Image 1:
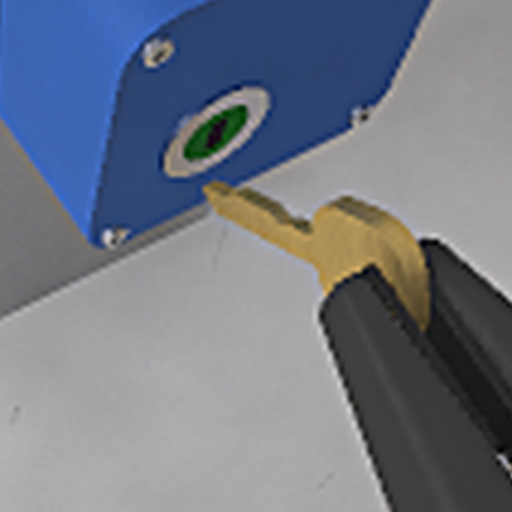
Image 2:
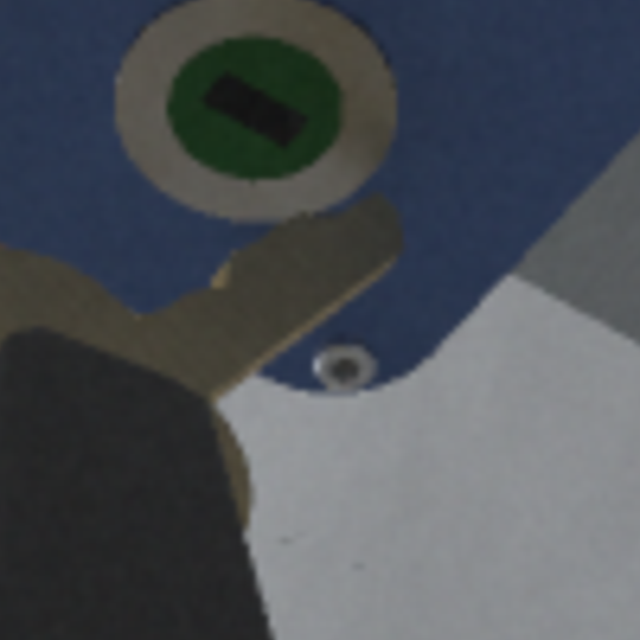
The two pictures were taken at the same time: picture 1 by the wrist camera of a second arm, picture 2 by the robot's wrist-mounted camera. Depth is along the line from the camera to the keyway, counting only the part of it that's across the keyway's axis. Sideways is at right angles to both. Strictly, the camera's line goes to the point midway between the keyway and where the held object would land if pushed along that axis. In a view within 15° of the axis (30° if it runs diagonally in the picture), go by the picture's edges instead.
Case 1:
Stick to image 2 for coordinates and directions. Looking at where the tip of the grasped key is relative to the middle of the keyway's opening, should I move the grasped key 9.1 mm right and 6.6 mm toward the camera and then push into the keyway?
Not yet. That move goes the wrong way. Swing the grasped key's tail end 26.8° right and 19.4° away from the camera, pivoting on its tip. Move the grasped key 9.1 mm left and 6.6 mm toward the camera. Then slide it straight in.

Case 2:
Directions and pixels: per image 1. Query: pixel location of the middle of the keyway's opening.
(216, 133)

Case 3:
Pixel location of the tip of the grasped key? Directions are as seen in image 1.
(210, 188)

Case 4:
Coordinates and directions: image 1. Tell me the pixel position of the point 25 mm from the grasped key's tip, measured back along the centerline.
(301, 235)

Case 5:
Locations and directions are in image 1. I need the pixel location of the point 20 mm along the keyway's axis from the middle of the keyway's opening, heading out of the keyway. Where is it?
(285, 222)

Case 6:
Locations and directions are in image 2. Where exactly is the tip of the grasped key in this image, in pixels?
(378, 214)

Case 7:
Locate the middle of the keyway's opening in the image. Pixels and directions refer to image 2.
(255, 109)

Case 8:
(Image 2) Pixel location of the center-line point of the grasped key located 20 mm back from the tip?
(241, 309)

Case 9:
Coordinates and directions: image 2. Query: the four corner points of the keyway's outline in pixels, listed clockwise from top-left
(224, 69), (311, 118), (286, 148), (199, 101)

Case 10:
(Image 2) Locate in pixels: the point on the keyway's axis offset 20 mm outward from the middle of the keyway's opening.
(239, 301)

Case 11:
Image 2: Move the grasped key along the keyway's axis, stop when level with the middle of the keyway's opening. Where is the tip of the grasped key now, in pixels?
(378, 186)

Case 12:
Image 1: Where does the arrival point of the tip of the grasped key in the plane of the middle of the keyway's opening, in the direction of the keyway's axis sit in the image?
(200, 174)
